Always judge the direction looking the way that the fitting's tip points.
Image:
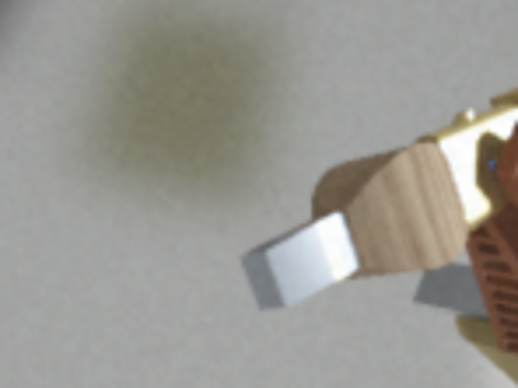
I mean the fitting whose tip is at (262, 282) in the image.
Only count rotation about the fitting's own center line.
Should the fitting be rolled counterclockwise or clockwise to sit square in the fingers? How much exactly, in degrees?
Counterclockwise, 15.0°
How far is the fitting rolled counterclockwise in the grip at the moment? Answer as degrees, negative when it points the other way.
-15.0
